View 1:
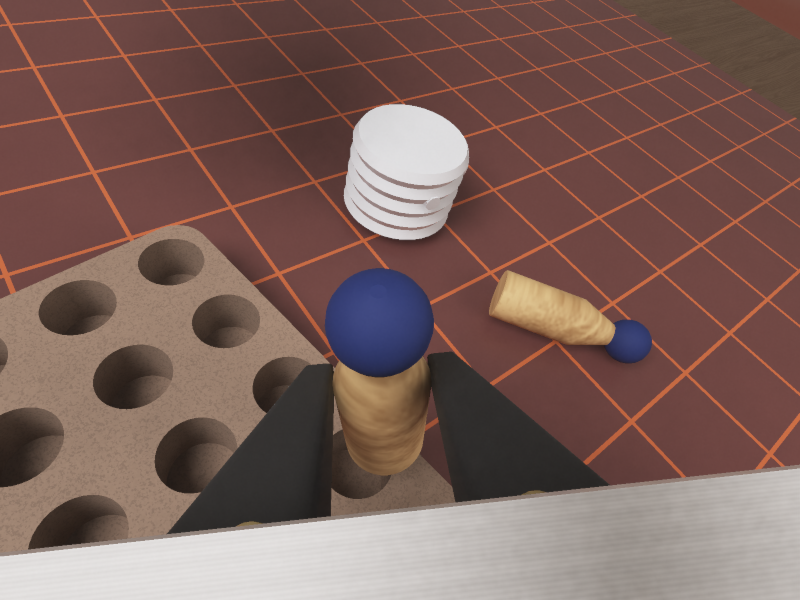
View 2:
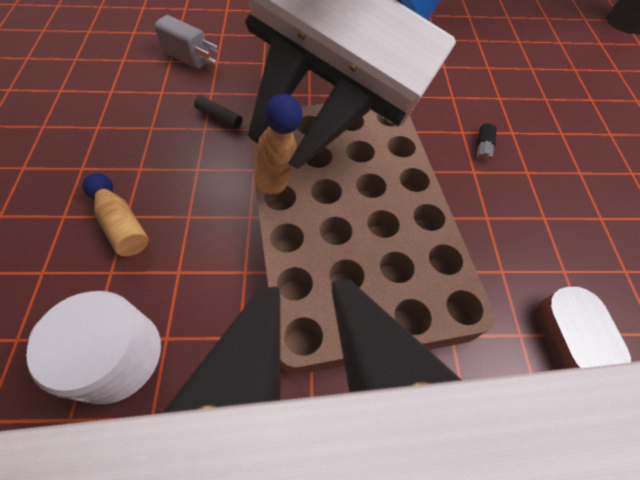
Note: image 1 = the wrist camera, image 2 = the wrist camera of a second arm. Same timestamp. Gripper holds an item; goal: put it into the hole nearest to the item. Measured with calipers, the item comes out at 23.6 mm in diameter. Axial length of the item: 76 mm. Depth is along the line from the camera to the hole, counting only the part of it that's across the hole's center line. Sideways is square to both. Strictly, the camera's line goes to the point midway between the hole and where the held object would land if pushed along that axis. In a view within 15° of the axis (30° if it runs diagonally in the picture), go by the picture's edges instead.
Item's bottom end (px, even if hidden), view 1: (384, 436)
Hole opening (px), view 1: (357, 461)
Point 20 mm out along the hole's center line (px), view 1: (366, 438)
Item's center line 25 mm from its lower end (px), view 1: (383, 404)
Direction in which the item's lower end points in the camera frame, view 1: [-0.01, 0.56, 0.83]
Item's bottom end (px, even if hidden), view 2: (270, 180)
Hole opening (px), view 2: (280, 197)
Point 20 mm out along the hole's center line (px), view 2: (278, 180)
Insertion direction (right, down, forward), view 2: [-0.04, 0.49, 0.87]
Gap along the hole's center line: 18 mm
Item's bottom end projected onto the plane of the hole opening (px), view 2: (272, 195)
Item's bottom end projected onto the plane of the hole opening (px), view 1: (374, 456)
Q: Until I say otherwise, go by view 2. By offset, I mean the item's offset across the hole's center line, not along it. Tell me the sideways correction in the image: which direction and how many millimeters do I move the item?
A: Right, 5 mm
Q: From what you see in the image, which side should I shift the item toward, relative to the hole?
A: The right
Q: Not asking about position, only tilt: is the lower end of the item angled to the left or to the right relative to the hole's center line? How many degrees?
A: Left, 10°
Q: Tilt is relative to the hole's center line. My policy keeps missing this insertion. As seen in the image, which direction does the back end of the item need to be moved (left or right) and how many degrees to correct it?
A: Left, 10 degrees
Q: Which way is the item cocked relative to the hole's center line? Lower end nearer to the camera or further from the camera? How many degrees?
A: Further, 6°
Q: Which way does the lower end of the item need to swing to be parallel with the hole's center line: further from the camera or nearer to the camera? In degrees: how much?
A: Nearer, 6°
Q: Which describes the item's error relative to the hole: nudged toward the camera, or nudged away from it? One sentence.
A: It's nudged away from the camera.
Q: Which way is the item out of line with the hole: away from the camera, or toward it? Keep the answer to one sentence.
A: It is out of line away from the camera.
